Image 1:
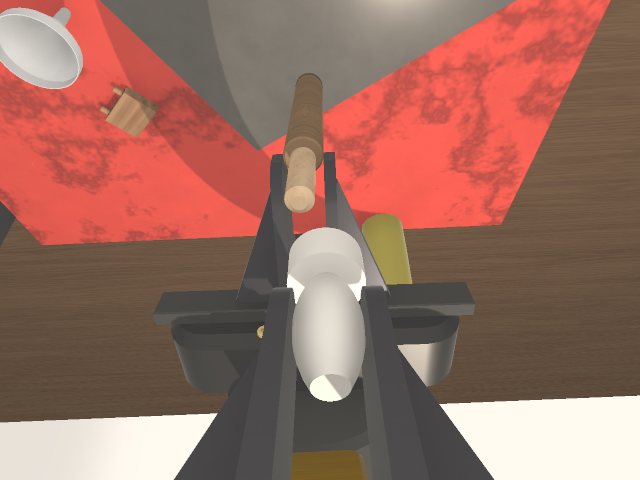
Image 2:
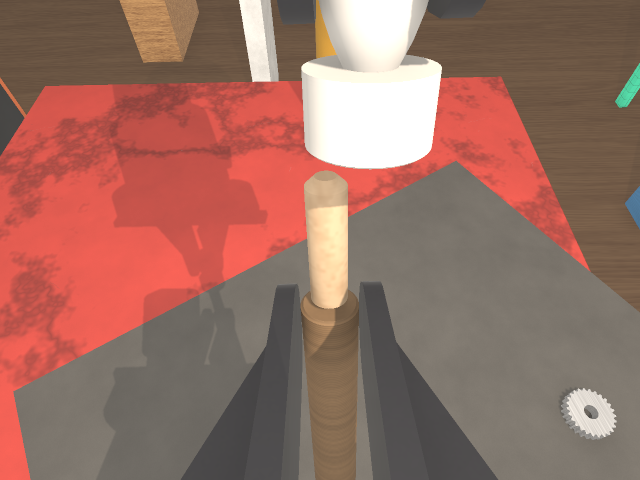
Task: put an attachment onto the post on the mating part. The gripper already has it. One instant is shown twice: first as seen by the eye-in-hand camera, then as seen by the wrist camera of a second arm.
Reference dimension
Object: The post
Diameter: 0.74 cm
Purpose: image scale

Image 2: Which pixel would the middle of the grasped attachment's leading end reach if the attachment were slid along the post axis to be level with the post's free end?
(365, 203)
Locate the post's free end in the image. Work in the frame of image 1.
(299, 203)
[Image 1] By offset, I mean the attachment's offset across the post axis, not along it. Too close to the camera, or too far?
Too far.
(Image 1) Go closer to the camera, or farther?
Closer.
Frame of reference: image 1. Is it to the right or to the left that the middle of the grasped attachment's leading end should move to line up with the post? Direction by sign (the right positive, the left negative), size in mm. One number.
-6.5
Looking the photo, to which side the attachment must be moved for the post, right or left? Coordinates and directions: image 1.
Left
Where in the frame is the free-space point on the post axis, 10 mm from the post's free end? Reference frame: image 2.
(323, 115)
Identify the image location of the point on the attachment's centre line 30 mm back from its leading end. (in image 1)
(329, 359)
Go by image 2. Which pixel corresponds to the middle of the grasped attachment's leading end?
(367, 143)
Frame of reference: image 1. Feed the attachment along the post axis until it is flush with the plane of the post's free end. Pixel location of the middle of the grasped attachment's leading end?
(324, 236)
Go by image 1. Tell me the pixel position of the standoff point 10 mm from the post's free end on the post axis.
(297, 225)
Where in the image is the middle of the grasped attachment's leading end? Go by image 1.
(325, 257)
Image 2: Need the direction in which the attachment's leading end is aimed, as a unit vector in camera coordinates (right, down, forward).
[0.02, 0.83, 0.55]
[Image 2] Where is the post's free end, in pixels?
(325, 175)
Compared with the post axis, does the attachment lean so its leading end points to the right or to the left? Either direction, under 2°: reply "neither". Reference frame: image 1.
neither
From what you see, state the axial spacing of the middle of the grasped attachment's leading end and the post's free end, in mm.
9.1 mm
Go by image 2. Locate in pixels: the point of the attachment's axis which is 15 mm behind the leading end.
(372, 18)
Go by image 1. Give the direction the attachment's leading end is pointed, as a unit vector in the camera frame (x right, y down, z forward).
[-0.02, -0.54, 0.84]
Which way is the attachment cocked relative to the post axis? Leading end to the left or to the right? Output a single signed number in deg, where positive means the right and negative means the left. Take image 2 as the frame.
-1
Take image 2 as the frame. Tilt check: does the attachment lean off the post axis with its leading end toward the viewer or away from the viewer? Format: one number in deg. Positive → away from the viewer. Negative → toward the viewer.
-1
